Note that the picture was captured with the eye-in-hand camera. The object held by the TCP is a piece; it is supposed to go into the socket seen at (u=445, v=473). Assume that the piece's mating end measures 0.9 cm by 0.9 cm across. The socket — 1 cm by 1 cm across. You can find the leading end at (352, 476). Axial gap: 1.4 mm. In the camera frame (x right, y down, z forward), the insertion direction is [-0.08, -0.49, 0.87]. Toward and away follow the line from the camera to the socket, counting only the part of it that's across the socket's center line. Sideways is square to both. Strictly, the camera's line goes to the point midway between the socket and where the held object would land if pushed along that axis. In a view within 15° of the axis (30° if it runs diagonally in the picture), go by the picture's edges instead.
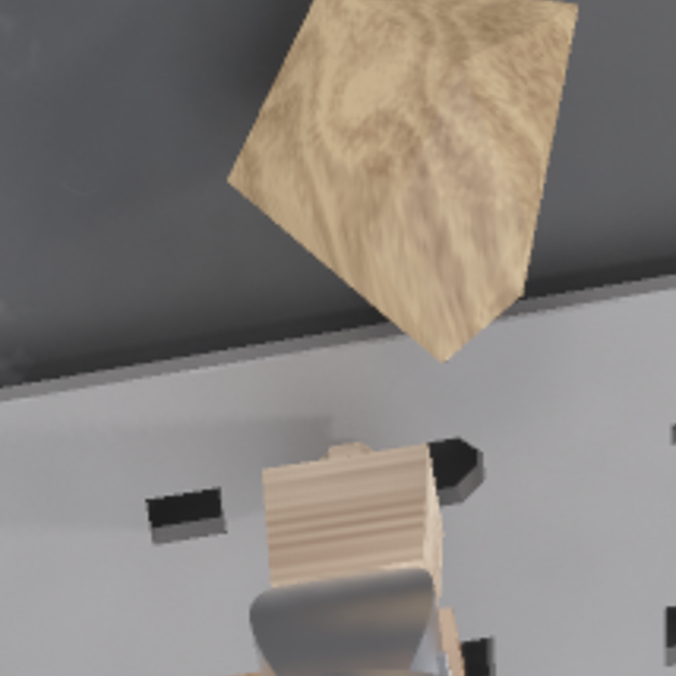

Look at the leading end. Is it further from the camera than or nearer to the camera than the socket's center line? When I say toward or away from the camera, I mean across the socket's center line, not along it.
nearer

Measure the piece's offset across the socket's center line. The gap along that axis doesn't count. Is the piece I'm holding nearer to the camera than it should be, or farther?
It's nearer than it should be.

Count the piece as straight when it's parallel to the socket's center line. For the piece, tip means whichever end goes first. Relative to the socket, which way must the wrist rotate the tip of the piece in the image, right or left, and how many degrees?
Left, 6 degrees

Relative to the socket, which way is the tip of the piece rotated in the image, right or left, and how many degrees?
Right, 6 degrees

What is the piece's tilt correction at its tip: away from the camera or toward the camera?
The tip needs 15° toward the camera.

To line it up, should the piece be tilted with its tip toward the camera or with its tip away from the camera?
Tilt it 15° with its tip toward the camera.

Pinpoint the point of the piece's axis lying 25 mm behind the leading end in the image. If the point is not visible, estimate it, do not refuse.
(353, 551)

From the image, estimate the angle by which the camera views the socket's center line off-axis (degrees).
35

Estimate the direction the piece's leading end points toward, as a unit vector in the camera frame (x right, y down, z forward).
[0.12, -0.30, 0.94]

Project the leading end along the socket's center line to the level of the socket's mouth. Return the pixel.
(350, 470)

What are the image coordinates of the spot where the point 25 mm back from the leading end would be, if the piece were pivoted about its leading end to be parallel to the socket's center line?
(394, 590)

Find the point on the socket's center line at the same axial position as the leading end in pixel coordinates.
(448, 478)
